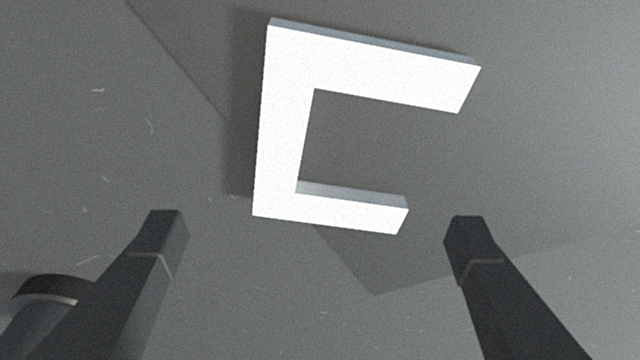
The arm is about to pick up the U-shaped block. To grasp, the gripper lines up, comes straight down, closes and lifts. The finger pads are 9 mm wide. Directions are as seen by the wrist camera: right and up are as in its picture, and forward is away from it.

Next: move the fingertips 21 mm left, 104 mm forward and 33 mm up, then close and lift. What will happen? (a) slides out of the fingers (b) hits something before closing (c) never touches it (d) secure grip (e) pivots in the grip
d
